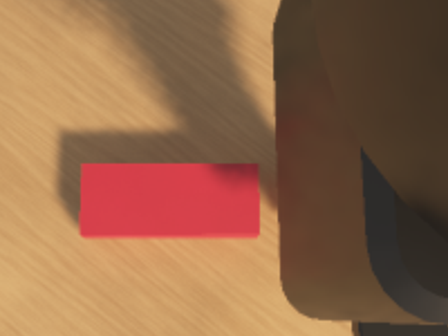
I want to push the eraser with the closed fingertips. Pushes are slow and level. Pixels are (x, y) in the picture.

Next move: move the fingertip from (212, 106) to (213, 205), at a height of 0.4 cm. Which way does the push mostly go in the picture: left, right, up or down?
down

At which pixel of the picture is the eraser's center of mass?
(170, 202)

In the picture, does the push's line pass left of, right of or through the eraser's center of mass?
Right of it

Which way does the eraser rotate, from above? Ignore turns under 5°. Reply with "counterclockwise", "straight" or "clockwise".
clockwise
